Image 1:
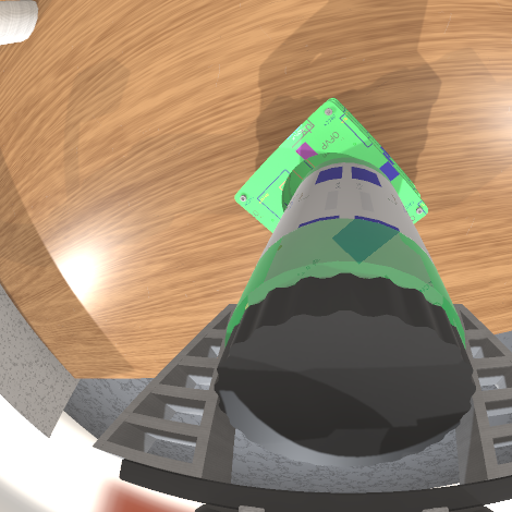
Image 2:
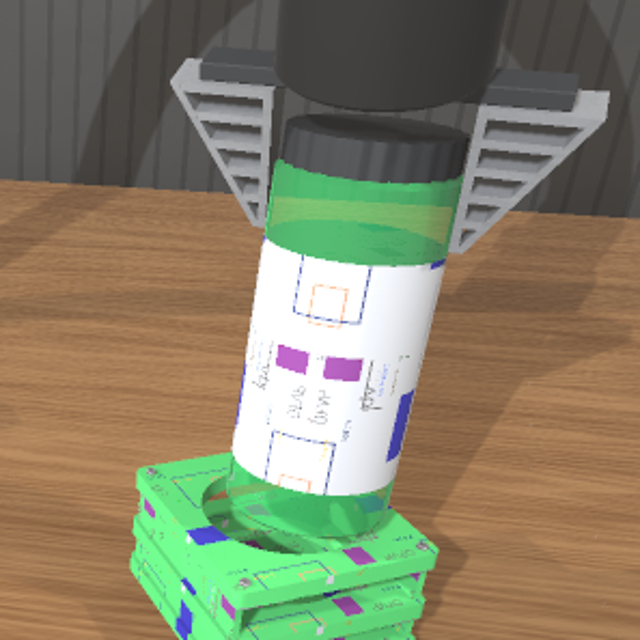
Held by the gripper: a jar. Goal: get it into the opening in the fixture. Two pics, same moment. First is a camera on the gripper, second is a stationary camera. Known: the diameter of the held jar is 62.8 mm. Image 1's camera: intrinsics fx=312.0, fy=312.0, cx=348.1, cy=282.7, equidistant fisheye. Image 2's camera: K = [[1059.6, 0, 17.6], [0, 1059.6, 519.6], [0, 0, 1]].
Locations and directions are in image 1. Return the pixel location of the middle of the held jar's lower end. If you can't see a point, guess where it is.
(346, 207)

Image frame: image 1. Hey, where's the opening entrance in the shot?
(332, 202)

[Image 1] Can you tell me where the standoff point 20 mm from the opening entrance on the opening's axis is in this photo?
(330, 215)

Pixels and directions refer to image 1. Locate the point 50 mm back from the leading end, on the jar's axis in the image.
(345, 240)

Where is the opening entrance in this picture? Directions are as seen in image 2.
(281, 508)

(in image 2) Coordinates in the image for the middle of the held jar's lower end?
(304, 501)

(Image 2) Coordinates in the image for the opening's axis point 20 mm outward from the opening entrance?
(288, 466)

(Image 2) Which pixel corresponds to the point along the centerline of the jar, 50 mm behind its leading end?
(326, 385)

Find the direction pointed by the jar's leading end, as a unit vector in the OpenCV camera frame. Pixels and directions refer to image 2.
[-0.04, 0.87, 0.49]

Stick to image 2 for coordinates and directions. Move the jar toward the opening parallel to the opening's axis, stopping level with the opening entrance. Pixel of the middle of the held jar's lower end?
(302, 514)

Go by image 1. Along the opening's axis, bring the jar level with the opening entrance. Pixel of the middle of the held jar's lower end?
(346, 203)

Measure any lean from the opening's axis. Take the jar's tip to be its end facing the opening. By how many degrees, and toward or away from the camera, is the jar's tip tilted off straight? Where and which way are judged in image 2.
4 degrees, toward the camera.

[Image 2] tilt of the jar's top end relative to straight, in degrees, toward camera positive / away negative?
-4°

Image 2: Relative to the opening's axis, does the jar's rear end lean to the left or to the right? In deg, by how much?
right, 1 degree

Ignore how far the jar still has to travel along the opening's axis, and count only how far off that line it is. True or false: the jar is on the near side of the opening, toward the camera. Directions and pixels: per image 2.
True

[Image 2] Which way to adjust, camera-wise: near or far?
Far.
